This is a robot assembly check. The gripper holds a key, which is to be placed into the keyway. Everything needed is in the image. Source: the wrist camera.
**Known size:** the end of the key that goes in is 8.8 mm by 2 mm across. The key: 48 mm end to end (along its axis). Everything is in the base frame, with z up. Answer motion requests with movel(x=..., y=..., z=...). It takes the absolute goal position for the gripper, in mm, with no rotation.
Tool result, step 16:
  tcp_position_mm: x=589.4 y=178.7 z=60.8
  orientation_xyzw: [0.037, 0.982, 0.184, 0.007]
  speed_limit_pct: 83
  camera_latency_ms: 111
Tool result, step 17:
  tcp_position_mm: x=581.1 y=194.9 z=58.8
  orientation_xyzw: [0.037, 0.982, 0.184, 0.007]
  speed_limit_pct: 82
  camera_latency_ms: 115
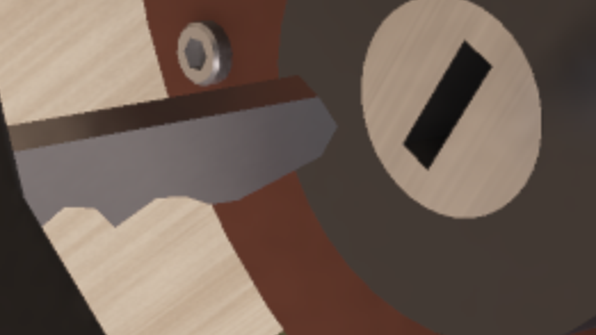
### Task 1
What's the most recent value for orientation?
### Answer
[0.037, 0.982, 0.184, 0.007]
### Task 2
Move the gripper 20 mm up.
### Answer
movel(x=581.1, y=194.9, z=78.8)
